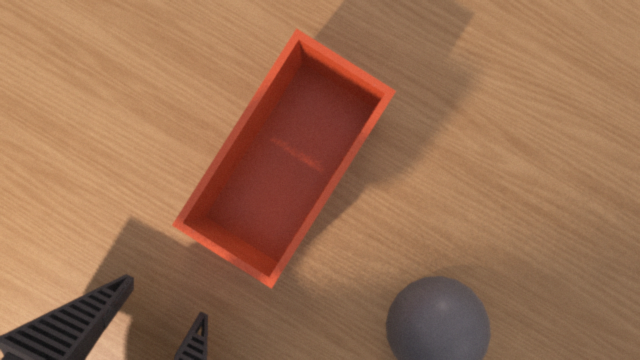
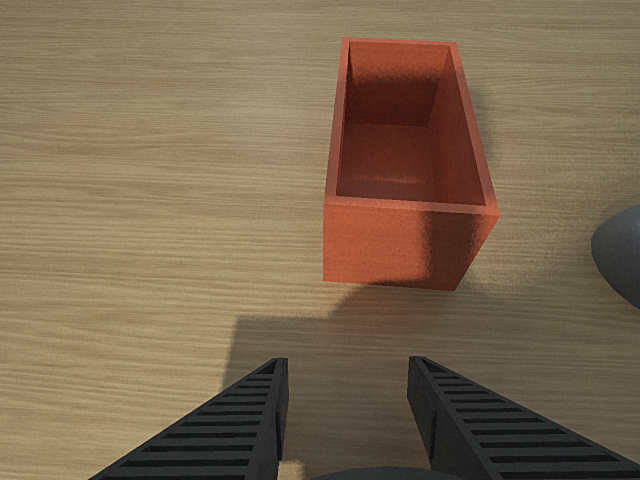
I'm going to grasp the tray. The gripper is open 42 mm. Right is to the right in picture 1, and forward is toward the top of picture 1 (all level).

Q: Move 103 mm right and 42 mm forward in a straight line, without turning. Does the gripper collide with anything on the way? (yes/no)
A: yes
